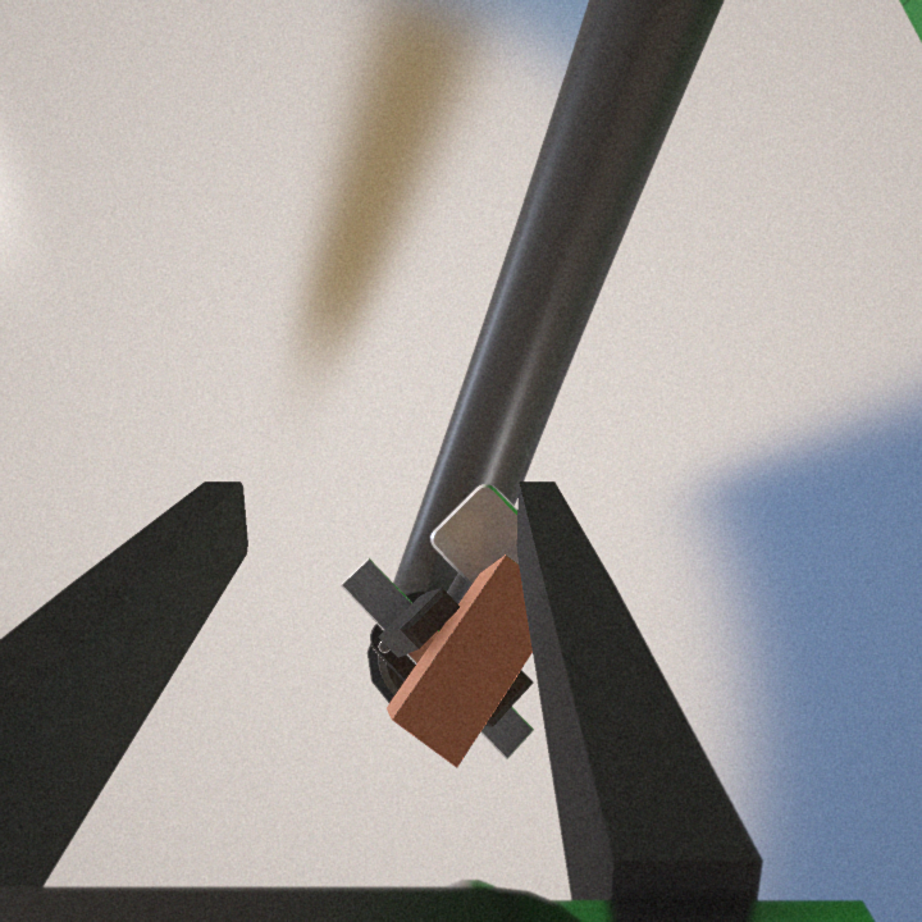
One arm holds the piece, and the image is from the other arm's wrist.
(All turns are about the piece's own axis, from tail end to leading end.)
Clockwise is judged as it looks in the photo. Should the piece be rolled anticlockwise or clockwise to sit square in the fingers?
Clockwise
